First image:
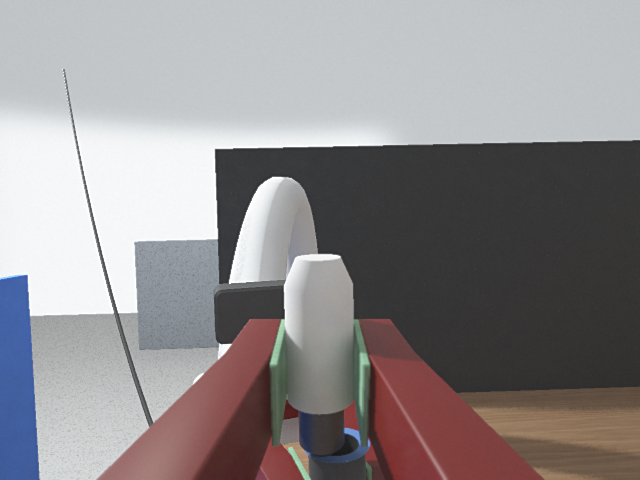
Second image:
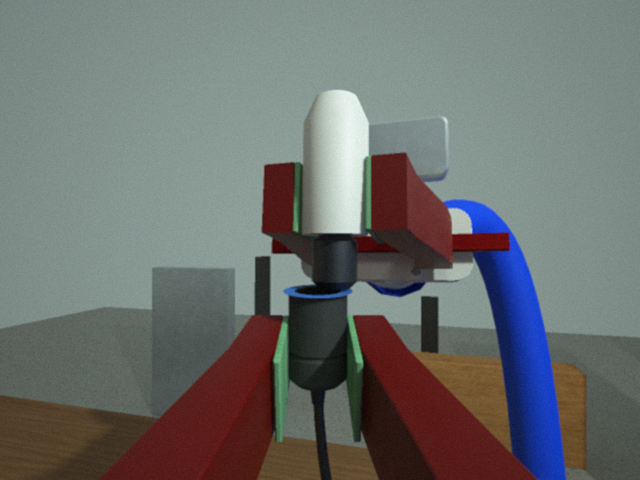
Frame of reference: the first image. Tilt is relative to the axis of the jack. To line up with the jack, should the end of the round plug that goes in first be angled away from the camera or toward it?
toward
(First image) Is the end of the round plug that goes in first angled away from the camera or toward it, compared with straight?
away
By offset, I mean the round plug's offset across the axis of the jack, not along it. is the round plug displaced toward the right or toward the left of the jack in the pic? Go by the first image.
toward the left
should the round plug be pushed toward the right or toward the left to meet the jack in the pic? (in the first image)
toward the right
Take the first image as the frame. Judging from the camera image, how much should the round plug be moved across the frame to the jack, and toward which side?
3.9 mm toward the right
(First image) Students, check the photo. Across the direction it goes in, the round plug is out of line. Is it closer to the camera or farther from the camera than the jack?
Closer
